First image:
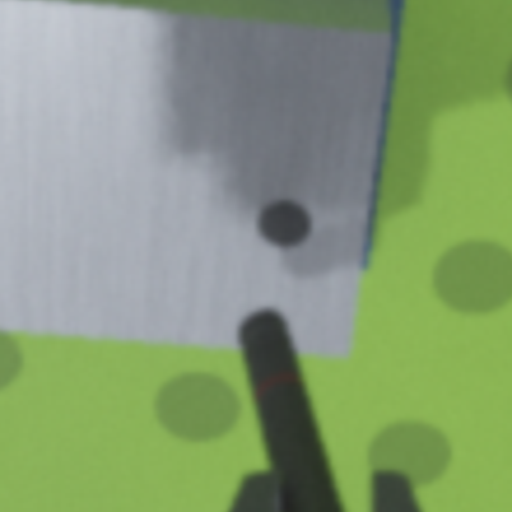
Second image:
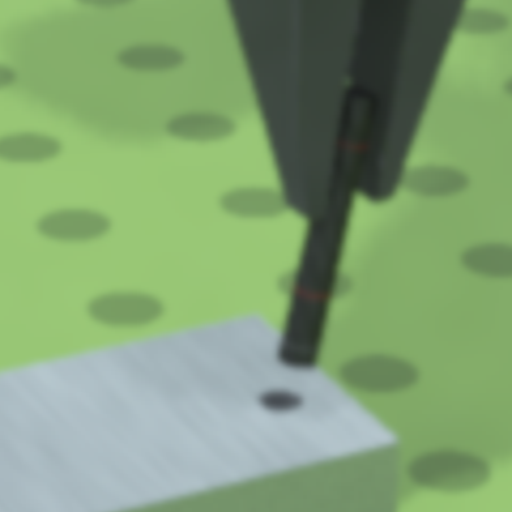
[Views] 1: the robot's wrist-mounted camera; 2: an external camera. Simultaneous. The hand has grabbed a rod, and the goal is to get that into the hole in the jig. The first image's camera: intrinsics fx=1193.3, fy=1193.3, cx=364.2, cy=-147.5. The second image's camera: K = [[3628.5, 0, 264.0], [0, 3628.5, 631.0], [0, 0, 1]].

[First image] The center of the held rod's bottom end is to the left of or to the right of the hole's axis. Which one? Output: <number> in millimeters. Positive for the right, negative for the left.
-1.3

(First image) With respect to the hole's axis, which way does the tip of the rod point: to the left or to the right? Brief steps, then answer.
Tip at [262, 330]
20 mm back along its center line: [305, 487]
If it were straight, that would be at [248, 494]
The difference has a component of 56.7 px to the right
At about 12.04 px/mm, that's 56.7 / 12.04 = 4.7 mm
Its rear end leans asin(4.7 / 20) = 14° that way, so its tip points to the left
So: left

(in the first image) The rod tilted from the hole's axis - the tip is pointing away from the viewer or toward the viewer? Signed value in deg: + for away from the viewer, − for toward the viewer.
2

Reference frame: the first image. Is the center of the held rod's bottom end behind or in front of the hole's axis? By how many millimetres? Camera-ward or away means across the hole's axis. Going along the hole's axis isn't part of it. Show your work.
The first image: tip at [262, 330], hole at [284, 224]
The second image: tip at [296, 361], hole at [280, 400]
Let g be the gap along the axis, d the offset away from the first image's camera, and s the offset to the right in the first image
s ≈ -1.3 mm
In the first image it looks 10.1 mm out along the axis: 0.57 g + 0.82 d + 0.01 s = 10.1
In the second image it looks 4.9 mm out along the axis: 0.88 g - 0.42 d + 0.24 s = 4.9
Solving: g = 8.9 mm, d = 6.2 mm
So: behind, 6.2 mm
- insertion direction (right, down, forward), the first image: [-0.02, -0.30, 0.95]
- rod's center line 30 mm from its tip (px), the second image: [348, 136]
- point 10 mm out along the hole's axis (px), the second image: [281, 331]
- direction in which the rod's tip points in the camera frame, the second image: [-0.21, 0.89, 0.40]
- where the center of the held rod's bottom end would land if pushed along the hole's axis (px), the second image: [295, 423]
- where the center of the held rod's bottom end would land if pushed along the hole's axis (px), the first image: [268, 273]
